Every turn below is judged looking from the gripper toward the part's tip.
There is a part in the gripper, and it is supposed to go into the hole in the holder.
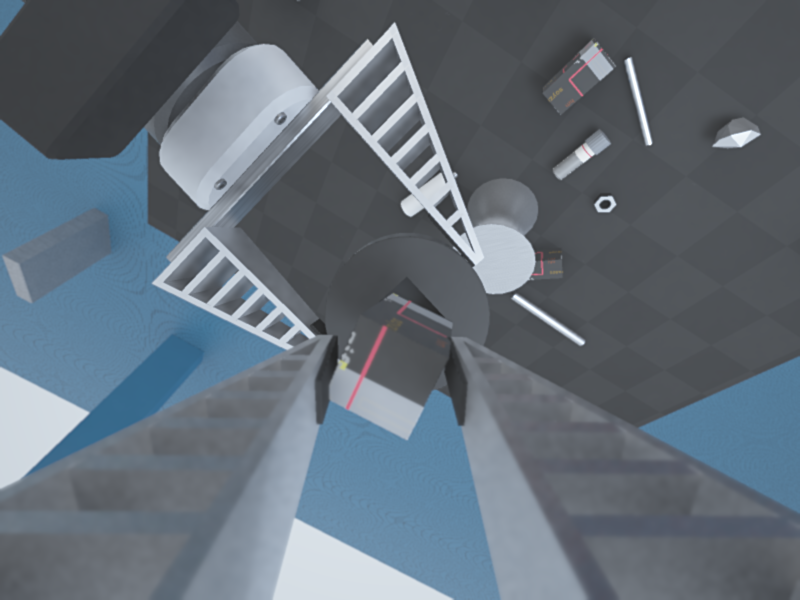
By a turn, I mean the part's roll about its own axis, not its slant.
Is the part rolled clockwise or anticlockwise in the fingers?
clockwise
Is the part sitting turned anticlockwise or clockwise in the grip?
clockwise
